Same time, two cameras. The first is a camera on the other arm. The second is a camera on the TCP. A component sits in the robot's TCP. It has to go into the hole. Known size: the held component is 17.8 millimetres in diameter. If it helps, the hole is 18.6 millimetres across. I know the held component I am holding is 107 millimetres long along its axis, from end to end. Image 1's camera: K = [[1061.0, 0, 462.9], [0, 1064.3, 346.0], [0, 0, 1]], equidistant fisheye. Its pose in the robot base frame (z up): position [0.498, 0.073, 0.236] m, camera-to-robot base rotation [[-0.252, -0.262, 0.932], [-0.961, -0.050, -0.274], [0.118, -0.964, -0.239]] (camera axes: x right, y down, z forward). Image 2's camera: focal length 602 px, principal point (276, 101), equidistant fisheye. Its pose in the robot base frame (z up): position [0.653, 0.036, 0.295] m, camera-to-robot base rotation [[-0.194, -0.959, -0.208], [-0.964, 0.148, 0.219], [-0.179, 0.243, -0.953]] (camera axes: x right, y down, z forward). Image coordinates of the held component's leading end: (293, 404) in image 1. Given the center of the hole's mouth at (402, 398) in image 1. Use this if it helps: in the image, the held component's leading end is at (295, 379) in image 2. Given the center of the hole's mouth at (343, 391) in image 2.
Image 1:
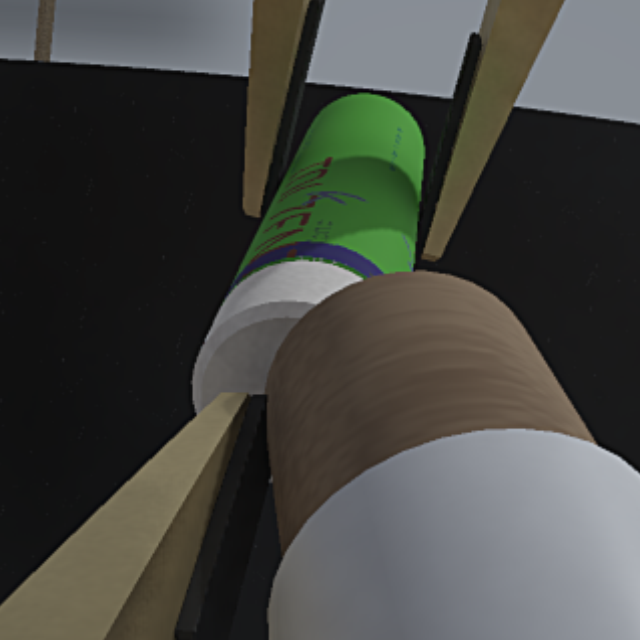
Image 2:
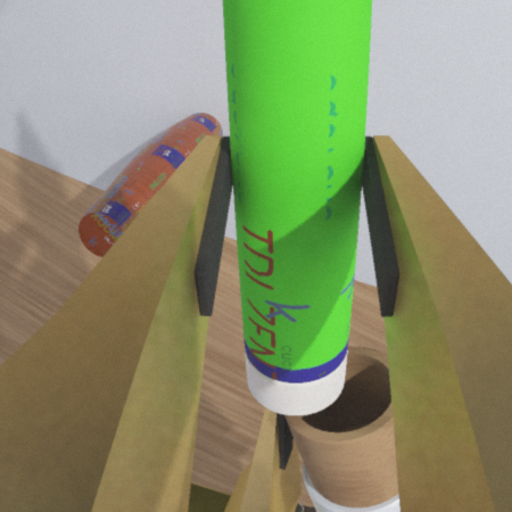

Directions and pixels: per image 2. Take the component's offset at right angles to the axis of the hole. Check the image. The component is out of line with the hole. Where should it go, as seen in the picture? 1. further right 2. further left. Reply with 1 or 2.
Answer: 1
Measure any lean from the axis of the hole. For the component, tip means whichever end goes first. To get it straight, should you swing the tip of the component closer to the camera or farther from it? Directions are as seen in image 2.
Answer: closer
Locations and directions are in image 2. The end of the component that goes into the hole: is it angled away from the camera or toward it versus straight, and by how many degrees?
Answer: Away from the camera, 4.9°
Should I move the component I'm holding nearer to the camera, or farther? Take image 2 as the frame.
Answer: I should move it nearer.
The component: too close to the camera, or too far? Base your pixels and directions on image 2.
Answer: Too far
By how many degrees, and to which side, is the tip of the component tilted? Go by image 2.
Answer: 11.5° to the left
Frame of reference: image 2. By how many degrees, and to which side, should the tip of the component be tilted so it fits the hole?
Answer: 11.5° to the right
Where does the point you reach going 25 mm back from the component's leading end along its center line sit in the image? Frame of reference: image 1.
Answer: (326, 285)
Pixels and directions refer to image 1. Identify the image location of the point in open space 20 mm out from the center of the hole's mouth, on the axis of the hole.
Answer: (367, 299)
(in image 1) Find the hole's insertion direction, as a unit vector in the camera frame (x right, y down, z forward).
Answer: [0.22, 0.45, -0.87]
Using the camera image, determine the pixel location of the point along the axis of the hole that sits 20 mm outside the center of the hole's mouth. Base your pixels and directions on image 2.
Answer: (324, 317)
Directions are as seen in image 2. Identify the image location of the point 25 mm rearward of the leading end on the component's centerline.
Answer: (296, 284)
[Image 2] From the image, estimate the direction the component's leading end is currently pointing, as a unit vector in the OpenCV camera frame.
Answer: [0.02, 0.89, 0.45]
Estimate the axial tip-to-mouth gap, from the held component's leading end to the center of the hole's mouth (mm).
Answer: 1.9
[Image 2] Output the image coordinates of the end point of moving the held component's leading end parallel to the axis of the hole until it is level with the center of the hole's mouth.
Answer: (297, 385)
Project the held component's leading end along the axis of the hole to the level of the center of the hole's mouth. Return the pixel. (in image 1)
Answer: (295, 415)
